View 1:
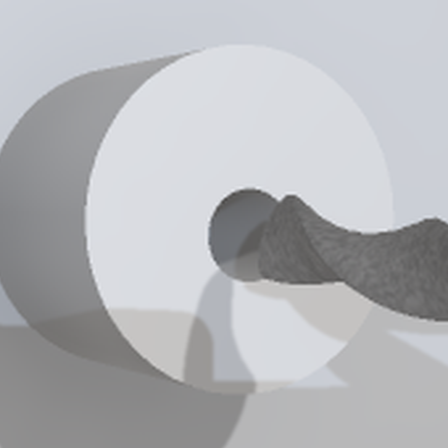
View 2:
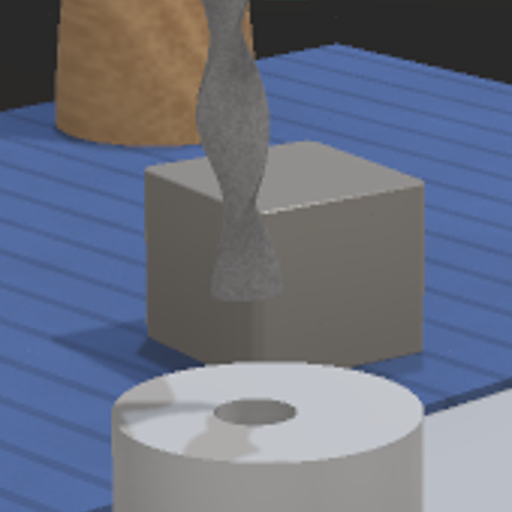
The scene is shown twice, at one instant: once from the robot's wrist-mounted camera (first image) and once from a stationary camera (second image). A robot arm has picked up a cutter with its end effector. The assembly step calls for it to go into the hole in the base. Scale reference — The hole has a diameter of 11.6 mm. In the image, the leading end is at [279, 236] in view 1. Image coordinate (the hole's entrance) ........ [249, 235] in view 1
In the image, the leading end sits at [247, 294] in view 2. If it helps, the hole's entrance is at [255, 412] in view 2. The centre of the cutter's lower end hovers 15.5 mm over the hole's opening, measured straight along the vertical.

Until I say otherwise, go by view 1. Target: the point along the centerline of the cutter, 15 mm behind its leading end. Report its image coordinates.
[358, 253]

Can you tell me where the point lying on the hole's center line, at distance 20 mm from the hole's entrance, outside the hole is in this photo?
[336, 240]

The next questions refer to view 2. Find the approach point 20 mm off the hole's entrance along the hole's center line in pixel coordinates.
[254, 273]

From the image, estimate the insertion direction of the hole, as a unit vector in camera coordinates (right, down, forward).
[-0.02, 0.95, 0.33]

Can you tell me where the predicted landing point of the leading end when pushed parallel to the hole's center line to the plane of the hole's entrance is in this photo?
[248, 401]

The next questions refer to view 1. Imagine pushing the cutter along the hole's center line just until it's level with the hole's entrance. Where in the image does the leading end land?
[215, 233]

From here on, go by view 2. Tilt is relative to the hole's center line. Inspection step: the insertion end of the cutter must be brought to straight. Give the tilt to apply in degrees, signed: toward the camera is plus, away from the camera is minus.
5°

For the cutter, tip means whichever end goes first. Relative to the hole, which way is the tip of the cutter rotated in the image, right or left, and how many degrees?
Right, 4 degrees

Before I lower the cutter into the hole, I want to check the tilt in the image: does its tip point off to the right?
Yes

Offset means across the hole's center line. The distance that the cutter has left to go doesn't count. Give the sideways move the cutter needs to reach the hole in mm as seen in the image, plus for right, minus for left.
+1.0 mm

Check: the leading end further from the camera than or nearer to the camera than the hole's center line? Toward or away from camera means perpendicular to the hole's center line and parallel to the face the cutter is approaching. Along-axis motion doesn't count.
further

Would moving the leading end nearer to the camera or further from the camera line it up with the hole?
nearer

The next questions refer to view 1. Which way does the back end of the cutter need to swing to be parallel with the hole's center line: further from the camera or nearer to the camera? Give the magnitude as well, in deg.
4 degrees nearer
